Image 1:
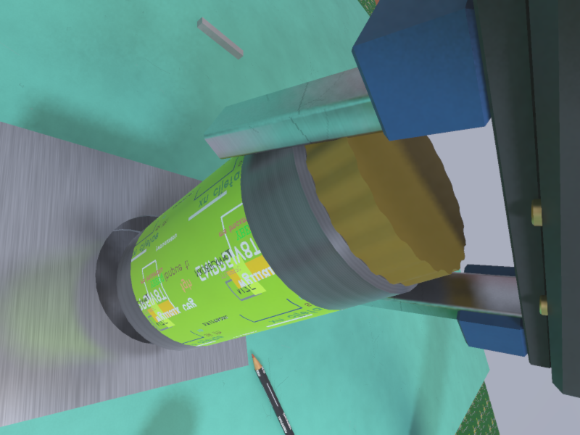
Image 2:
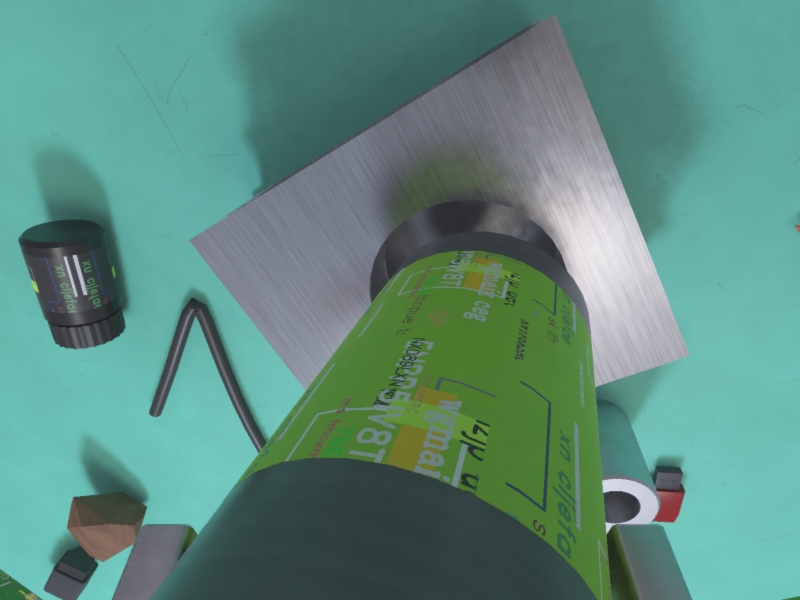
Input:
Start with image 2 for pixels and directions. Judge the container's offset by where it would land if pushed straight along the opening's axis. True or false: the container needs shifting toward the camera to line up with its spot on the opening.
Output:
True
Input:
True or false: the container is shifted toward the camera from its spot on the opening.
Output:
False
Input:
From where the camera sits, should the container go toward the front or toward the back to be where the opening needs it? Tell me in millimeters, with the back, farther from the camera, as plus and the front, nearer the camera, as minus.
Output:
-4 mm
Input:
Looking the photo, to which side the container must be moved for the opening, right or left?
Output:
Left
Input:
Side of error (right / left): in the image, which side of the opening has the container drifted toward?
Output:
Right
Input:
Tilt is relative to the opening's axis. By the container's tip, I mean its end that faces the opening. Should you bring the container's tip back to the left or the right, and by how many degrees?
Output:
The left, 9°
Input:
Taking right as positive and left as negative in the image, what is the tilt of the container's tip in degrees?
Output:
9°
